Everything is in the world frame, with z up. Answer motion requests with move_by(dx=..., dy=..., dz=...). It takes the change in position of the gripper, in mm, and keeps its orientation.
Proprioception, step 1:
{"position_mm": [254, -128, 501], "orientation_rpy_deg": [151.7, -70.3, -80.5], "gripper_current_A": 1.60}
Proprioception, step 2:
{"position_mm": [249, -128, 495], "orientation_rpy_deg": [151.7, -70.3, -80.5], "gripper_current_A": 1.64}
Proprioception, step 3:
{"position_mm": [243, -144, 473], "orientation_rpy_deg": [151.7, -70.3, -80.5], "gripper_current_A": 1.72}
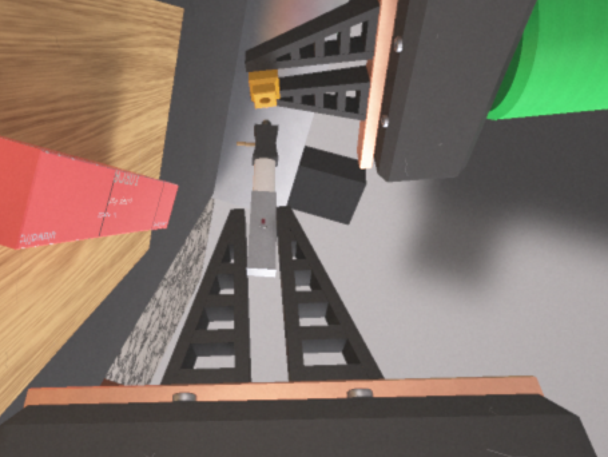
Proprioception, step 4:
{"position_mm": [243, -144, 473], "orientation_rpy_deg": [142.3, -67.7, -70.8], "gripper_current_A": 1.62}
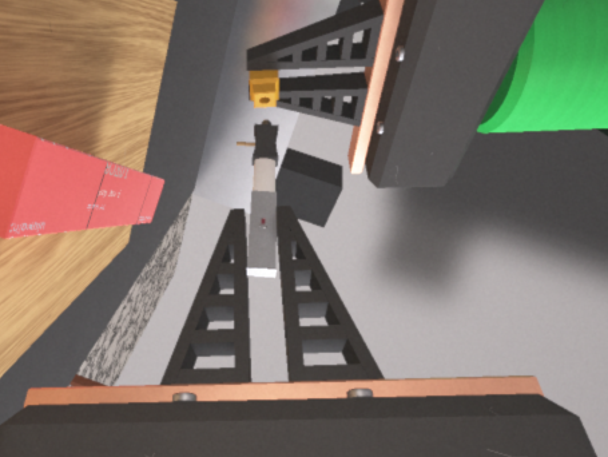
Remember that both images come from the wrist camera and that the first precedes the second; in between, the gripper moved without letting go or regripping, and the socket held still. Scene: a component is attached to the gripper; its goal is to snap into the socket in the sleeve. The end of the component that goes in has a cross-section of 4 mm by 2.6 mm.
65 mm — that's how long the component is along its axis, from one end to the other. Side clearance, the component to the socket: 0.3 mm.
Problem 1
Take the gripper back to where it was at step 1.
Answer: move_by(dx=11, dy=16, dz=28)
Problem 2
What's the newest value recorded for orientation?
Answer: [142.3, -67.7, -70.8]
